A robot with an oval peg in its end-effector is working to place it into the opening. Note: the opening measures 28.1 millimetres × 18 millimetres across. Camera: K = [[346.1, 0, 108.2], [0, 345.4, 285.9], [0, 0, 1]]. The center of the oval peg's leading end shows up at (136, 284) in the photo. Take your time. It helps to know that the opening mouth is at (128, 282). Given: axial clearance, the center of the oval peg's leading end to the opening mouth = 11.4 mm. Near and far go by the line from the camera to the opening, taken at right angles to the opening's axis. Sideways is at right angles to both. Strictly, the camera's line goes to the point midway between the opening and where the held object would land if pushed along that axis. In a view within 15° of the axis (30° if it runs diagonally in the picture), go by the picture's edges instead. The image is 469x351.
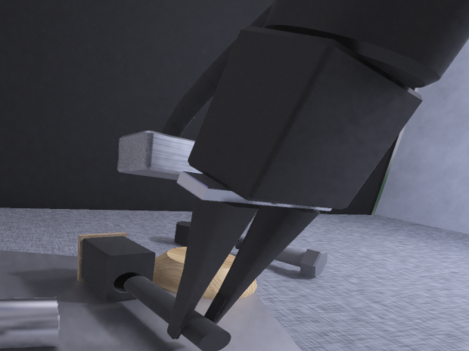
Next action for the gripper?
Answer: Twist the oval peg 4.9° counterclockwise, as seen from its back end. Shift the oval peg 3.2 mm down in the image. Then push it straight in.
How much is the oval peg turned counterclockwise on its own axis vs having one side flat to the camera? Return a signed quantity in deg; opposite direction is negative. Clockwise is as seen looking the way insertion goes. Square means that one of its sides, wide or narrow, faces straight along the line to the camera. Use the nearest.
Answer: 32.0
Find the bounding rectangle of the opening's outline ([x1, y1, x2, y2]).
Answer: [114, 272, 142, 292]
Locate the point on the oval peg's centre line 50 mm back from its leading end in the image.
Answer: (170, 308)
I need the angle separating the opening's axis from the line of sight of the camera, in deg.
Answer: 36.4°
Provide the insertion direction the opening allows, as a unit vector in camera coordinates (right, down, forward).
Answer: [-0.43, -0.37, 0.83]
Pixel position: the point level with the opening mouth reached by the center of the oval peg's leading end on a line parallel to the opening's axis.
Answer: (130, 279)
